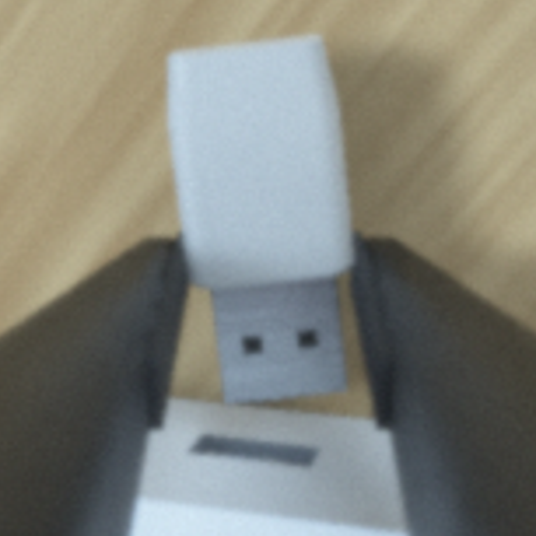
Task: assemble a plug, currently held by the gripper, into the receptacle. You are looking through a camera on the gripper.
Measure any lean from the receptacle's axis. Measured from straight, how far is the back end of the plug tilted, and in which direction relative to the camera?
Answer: 3°, away from the camera
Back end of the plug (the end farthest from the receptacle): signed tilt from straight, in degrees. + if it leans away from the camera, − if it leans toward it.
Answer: 3°
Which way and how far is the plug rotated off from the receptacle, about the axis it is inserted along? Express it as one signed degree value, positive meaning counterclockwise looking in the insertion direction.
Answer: +16°
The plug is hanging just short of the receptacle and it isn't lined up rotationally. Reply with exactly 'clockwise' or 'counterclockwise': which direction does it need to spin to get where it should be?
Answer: clockwise
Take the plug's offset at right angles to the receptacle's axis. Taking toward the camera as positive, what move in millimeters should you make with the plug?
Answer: 3.2 mm
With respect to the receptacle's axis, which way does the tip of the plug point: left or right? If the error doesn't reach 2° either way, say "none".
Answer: right
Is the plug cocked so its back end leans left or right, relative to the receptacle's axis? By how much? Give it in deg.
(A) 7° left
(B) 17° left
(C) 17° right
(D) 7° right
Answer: A
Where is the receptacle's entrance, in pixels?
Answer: [254, 450]
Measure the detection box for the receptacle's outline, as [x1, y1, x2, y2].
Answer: [185, 434, 322, 468]
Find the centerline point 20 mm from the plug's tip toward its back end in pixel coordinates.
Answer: [262, 190]
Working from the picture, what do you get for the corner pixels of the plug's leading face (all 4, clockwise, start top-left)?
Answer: [226, 390], [346, 376], [348, 391], [224, 405]
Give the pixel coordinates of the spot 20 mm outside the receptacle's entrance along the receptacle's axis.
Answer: [253, 250]
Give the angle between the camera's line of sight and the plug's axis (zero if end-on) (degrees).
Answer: 71
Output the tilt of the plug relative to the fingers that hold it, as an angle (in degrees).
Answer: 93
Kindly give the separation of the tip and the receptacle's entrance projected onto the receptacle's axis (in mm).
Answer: 4.9
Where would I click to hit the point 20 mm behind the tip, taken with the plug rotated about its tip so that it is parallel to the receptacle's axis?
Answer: [287, 191]
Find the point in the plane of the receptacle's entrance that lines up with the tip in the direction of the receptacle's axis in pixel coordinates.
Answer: [286, 436]
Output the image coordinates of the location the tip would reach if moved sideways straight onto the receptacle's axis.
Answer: [254, 403]
